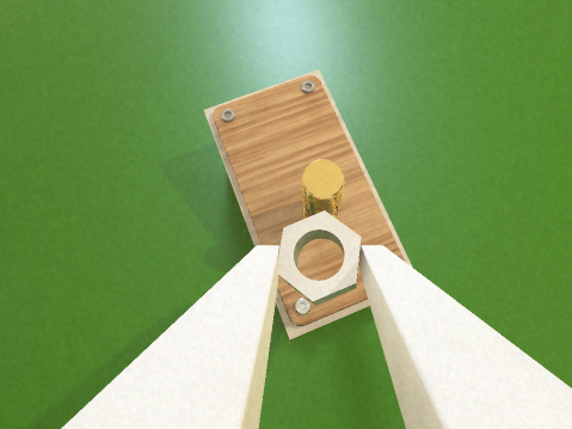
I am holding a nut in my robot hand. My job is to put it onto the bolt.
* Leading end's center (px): (321, 262)
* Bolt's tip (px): (323, 178)
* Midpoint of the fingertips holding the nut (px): (319, 257)
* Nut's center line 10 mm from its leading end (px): (319, 254)
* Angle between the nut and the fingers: 28°
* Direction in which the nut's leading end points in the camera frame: [0.08, 0.34, 0.94]
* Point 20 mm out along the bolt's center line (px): (326, 150)
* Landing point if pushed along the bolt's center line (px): (321, 262)
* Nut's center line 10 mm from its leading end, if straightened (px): (322, 254)
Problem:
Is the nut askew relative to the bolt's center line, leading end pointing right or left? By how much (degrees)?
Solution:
Right, 5°
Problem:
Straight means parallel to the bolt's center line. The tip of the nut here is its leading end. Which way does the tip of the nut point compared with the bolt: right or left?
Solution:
Right
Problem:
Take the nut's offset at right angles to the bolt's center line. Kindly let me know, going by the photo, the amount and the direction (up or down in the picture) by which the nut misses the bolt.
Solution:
Down, 23.4 mm
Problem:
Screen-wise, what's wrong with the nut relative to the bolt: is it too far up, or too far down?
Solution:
It's too far down on the screen.
